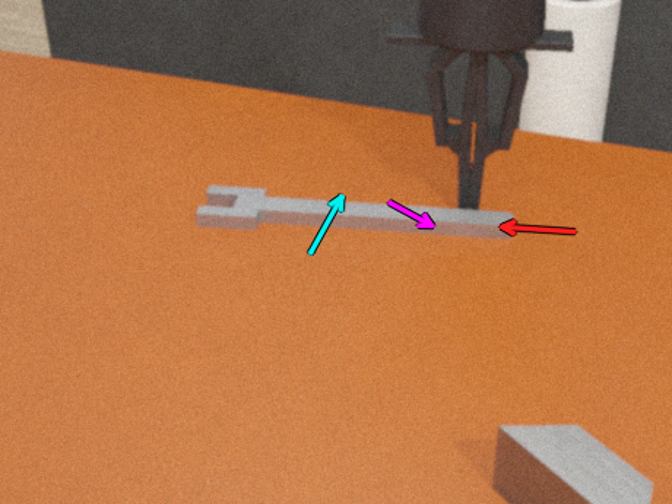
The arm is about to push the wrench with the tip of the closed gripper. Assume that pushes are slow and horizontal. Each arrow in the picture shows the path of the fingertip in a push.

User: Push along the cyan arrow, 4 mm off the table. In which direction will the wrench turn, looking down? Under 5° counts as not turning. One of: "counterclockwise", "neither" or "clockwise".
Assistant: clockwise
